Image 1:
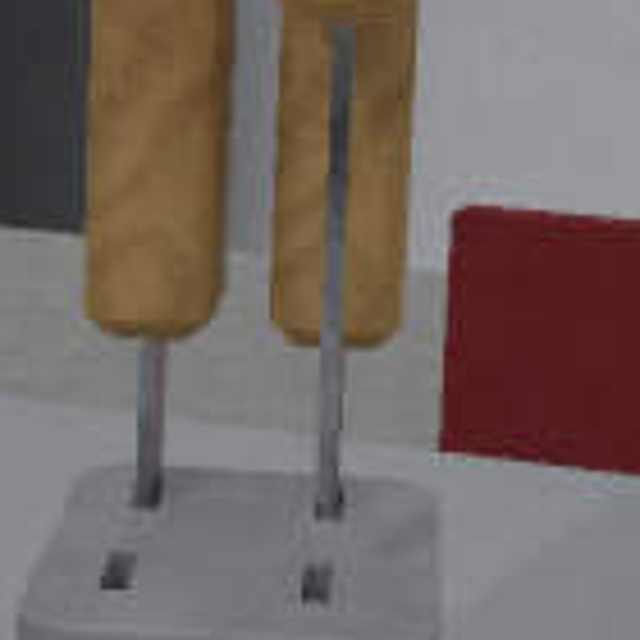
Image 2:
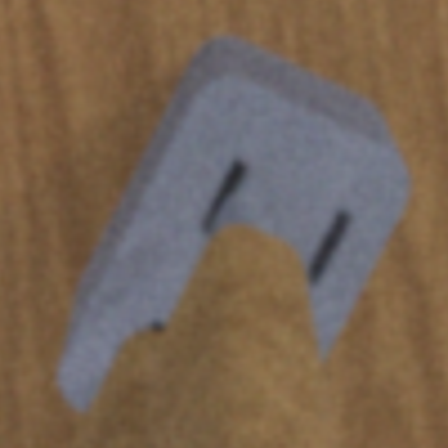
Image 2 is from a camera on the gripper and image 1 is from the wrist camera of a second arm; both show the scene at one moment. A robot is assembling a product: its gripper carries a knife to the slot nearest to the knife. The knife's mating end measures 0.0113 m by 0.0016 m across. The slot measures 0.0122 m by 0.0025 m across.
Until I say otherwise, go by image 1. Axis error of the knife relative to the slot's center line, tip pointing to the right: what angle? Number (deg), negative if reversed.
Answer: 0

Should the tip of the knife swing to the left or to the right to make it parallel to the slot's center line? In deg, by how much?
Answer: 0 degrees

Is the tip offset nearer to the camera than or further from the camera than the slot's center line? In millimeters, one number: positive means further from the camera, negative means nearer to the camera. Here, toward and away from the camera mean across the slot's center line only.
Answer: +0.1

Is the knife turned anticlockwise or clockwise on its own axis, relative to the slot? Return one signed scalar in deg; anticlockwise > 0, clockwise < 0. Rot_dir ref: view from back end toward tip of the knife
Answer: 0
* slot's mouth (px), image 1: [317, 582]
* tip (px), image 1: [325, 499]
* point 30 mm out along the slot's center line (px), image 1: [332, 243]
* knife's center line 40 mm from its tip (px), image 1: [344, 40]
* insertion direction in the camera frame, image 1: [-0.03, 0.99, 0.16]
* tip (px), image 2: [222, 212]
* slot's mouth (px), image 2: [223, 198]
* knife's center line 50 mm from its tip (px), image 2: [228, 333]
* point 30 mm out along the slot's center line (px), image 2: [226, 260]
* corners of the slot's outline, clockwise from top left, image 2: [234, 158], [249, 165], [213, 237], [198, 230]
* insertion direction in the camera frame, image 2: [-0.01, -0.13, 0.99]
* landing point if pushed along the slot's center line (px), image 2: [221, 198]
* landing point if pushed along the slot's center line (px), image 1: [321, 582]
